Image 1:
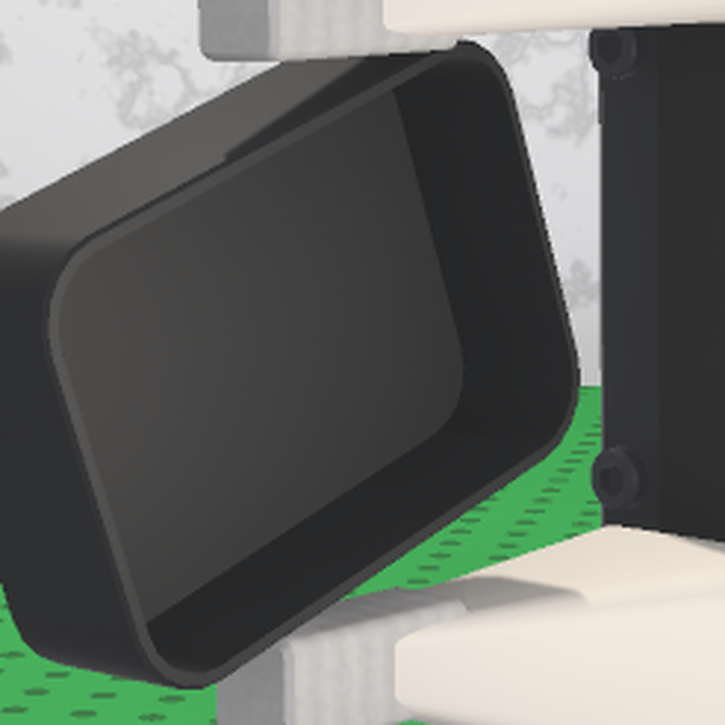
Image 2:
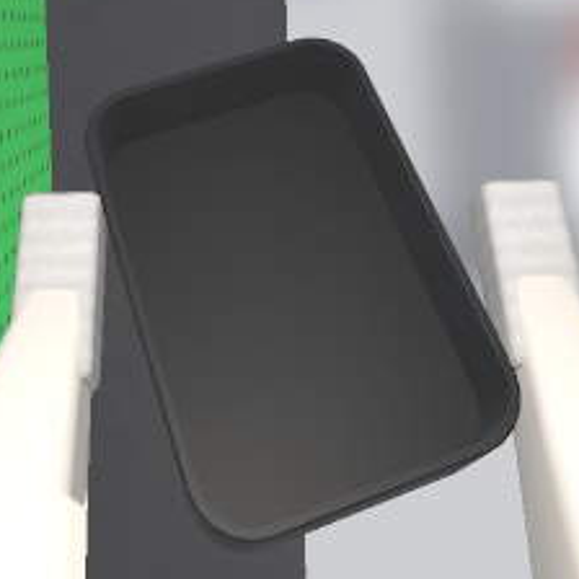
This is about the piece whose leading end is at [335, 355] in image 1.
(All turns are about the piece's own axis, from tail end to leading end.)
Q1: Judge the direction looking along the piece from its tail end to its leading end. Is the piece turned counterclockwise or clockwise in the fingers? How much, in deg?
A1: 18° clockwise

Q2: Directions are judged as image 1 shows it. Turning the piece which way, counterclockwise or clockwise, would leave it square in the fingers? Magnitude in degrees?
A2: 18° clockwise

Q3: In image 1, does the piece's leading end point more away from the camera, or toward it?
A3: Toward
